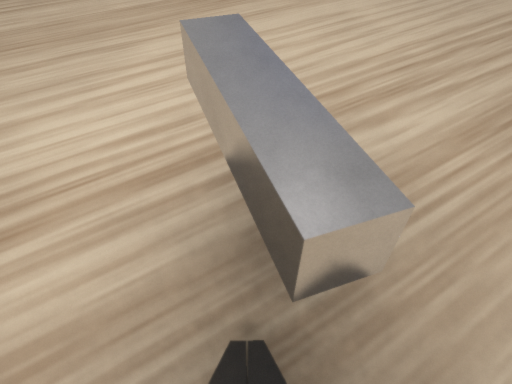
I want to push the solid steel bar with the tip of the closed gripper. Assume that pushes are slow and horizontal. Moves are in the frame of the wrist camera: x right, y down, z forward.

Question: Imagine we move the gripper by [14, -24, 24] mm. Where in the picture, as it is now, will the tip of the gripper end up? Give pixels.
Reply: [294, 244]

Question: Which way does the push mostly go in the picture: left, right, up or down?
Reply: up

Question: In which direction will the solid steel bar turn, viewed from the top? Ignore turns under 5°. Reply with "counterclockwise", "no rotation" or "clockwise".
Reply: counterclockwise
